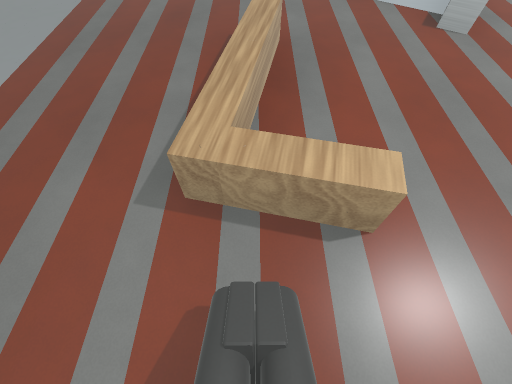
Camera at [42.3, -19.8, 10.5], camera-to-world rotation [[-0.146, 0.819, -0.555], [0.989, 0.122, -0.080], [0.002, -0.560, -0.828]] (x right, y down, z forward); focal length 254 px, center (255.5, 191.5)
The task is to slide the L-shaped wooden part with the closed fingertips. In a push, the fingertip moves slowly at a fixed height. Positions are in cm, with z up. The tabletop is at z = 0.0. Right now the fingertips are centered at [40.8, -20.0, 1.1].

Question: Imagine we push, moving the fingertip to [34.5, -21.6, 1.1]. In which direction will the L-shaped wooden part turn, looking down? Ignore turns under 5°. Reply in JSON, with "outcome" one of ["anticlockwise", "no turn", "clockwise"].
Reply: {"outcome": "no turn"}

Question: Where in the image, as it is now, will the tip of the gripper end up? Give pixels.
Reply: [241, 164]

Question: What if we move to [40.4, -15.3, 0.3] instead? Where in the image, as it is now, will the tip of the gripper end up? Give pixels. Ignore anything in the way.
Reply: [385, 325]
